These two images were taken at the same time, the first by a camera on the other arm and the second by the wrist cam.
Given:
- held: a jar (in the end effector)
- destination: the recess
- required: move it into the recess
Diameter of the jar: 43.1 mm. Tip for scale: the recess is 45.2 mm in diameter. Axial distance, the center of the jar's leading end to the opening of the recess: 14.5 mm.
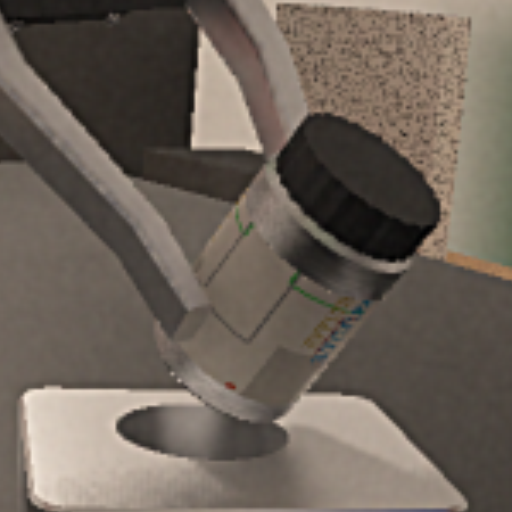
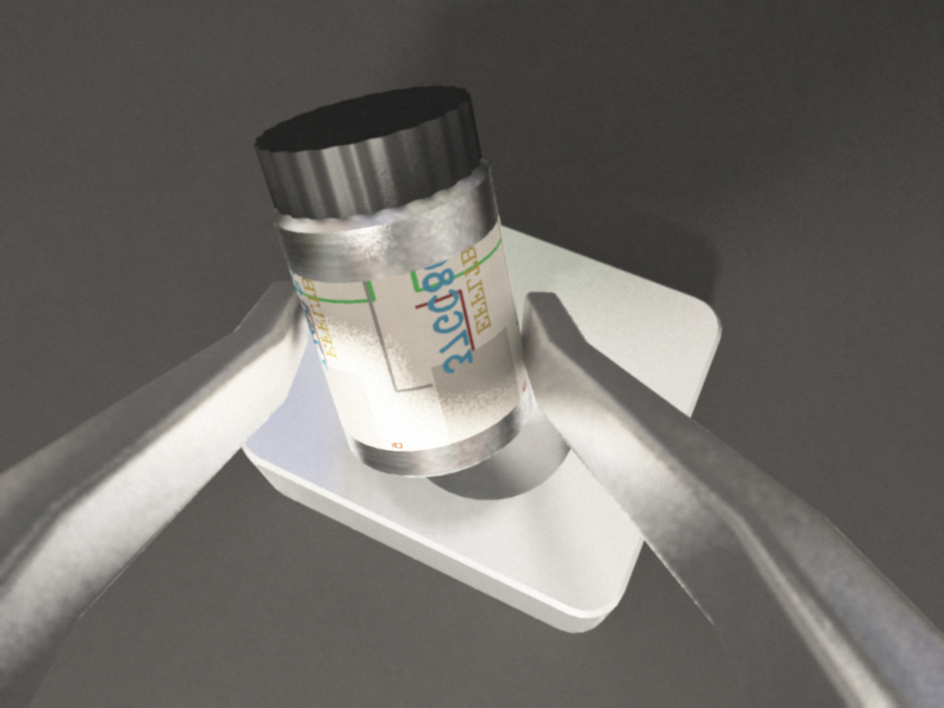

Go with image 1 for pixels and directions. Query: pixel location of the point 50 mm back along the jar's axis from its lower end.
[326, 228]

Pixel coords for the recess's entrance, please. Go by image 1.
[202, 430]

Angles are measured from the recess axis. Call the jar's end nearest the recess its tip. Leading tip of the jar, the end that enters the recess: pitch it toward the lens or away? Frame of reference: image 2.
Away

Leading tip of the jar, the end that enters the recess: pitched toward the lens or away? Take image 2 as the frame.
Toward the lens

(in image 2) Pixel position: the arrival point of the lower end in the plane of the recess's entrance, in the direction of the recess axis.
[445, 443]

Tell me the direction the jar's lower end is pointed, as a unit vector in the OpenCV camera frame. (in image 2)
[0.19, 0.85, 0.49]

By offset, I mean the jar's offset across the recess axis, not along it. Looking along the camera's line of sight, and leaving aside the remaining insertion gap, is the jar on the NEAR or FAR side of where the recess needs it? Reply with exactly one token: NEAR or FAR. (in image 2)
NEAR

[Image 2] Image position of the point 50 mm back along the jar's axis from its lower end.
[388, 218]

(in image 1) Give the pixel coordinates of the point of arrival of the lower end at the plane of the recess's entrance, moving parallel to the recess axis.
[217, 416]

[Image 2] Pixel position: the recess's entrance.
[487, 412]

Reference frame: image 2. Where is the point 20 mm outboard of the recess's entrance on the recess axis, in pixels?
[486, 379]

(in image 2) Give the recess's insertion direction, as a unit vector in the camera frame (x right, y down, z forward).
[0.03, 0.45, 0.89]

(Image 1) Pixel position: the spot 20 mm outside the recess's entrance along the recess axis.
[208, 356]

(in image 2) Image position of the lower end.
[441, 421]

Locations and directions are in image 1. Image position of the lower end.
[221, 365]
